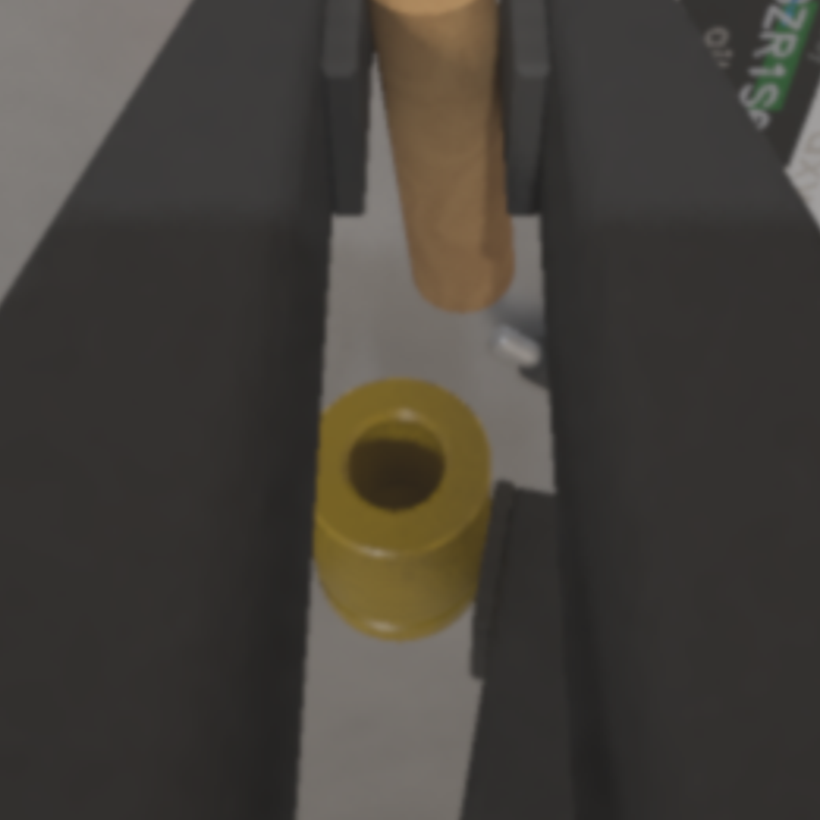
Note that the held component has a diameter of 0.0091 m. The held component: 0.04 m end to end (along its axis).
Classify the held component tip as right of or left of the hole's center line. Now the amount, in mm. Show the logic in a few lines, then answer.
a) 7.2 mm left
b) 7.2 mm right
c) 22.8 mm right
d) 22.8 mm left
Tip at (464, 274), hole at (396, 460)
Gap along the axis ≈ 38.6 mm
Pushed straight in, it lands at (463, 485)
Its miss has a component of 66.0 px right
Scale that way ≈ 9.17 px/mm
Offset = 66.0 / 9.17 = 7.2 mm
=> b
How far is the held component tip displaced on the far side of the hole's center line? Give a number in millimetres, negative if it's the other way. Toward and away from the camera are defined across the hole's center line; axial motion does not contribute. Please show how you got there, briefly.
Tip at (464, 274), hole at (396, 460)
Gap along the axis ≈ 38.6 mm
Pushed straight in, it lands at (463, 485)
Its miss has a component of 27.9 px closer to the camera
Scale that way ≈ 8.65 px/mm
Offset = 27.9 / 8.65 = 3.2 mm
=> -3.2
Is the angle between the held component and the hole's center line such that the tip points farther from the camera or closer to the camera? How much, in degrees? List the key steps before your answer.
If it were straight, the held component would be seen about 35° from end-on
It's seen about 32° from end-on
Its rear end leans 35 - 32 = 3° closer to the camera, so its tip points farther from the camera
=> 3° farther
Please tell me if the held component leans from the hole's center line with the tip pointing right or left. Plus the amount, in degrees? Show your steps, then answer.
Tip at (464, 274)
30 mm back along its center line: (438, 50)
If it were straight, that would be at (465, 31)
The difference has a component of 28.2 px left
At about 13.73 px/mm, that's 28.2 / 13.73 = 2.1 mm
Its rear end leans asin(2.1 / 30) = 4° that way, so its tip points right
=> 4° right
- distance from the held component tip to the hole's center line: 7.9 mm
